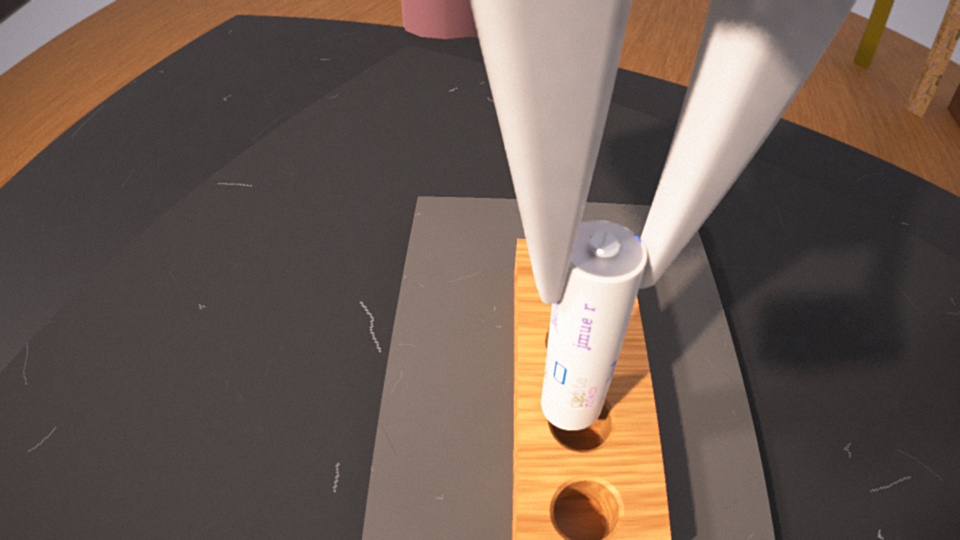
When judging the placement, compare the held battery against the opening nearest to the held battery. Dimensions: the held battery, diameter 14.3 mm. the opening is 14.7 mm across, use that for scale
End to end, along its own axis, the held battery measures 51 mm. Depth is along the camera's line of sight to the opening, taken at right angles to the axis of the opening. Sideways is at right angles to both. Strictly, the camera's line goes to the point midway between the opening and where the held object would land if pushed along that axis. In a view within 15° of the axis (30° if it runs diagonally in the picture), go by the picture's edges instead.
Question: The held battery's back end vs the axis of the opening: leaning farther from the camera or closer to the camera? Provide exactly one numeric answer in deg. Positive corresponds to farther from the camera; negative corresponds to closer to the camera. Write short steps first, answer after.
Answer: If it were straight, the held battery would be seen about 27° from end-on
It's seen about 30° from end-on
Its back end leans 30 - 27 = 3° farther from the camera, so its tip points closer to the camera
Answer: +3
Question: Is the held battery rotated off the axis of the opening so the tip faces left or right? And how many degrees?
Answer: right, 4°
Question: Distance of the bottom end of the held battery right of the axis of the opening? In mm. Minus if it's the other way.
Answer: -3.9
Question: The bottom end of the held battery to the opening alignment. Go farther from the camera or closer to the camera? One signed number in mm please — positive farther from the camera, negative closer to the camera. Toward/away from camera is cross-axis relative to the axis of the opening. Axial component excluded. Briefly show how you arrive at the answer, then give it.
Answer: Tip at [571, 403], opening at [582, 420]
Gap along the axis ≈ 1.9 mm
Pushed straight in, it lands at [570, 407]
Its miss has a component of 7.9 px farther from the camera
Scale that way ≈ 3.78 px/mm
Offset = 7.9 / 3.78 = 2.1 mm
Answer: -2.1
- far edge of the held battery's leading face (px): [581, 380]
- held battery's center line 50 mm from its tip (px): [603, 247]
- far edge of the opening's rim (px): [592, 395]
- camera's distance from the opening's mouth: 12.0 cm
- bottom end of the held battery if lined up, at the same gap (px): [584, 417]
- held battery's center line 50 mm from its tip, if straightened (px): [619, 261]
